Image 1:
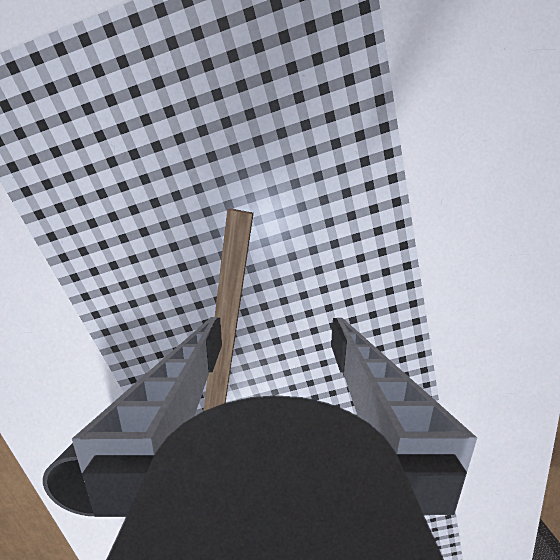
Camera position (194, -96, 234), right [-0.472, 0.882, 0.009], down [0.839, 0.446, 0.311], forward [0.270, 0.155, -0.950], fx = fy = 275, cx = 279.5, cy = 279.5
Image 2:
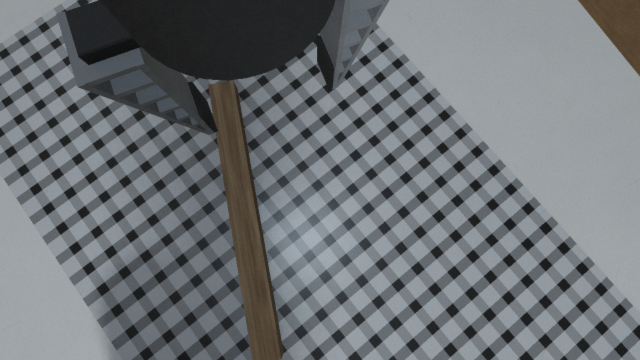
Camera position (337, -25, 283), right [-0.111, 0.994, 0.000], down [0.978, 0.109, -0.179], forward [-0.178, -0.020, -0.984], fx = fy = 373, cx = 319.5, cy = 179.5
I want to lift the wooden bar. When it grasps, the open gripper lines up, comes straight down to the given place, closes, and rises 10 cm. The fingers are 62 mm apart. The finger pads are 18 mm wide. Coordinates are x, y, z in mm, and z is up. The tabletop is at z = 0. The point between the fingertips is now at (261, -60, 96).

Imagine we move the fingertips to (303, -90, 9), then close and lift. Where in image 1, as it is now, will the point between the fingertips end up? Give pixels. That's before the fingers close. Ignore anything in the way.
(224, 307)

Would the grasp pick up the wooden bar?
Yes
